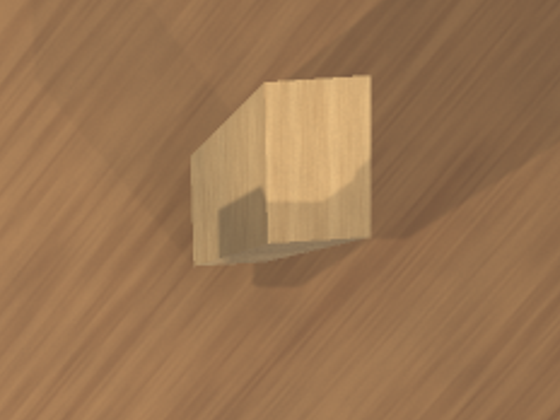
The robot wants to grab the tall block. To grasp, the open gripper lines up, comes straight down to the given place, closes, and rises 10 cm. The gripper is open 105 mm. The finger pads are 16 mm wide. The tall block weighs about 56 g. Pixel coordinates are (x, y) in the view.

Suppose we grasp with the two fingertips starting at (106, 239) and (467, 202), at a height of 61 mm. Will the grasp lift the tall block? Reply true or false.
true
